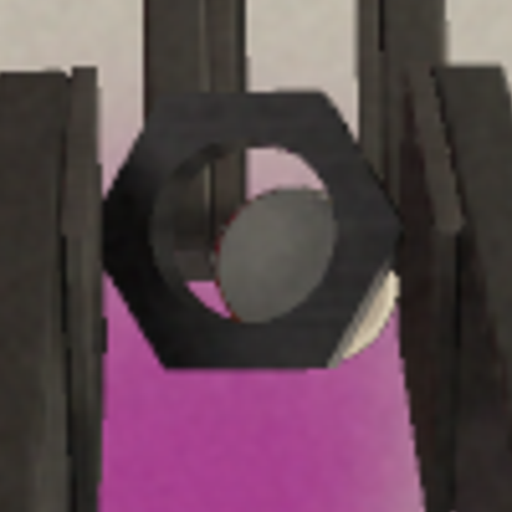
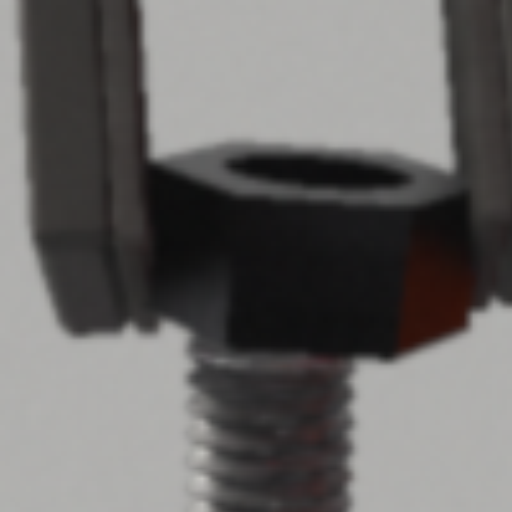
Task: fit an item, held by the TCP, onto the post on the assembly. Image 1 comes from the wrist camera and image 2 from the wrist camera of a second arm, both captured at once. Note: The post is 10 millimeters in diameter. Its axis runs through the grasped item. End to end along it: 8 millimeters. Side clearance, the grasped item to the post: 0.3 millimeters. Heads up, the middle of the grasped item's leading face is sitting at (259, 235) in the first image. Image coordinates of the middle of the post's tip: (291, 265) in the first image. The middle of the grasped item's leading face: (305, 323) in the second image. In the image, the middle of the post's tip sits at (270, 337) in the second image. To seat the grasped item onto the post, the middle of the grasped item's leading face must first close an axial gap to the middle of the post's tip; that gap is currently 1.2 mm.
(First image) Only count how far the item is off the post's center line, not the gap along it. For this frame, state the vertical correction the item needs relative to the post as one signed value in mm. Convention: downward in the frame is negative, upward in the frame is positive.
-1.8 mm
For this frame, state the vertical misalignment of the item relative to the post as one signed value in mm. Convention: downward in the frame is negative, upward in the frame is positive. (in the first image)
+1.8 mm
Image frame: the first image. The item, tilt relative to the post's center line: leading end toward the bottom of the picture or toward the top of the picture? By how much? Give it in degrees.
Up, 0.2°
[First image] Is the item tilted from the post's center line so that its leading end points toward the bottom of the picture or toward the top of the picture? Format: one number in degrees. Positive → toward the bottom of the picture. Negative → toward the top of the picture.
-0.2
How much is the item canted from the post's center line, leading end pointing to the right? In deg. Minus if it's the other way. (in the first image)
4.1
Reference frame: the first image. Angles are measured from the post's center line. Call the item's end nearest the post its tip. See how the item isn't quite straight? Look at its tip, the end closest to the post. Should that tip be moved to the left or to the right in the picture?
Left
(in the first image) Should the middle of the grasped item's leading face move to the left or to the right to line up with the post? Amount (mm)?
Right, 1.9 mm
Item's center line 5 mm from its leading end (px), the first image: (250, 233)
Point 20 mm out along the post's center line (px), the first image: (279, 256)
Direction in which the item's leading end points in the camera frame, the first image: [0.10, 0.04, 0.99]
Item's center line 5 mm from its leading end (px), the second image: (312, 234)
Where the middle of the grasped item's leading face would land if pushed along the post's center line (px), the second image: (304, 345)
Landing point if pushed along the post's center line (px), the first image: (260, 236)
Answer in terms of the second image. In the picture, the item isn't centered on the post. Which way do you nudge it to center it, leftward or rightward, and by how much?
Leftward, 1.9 mm
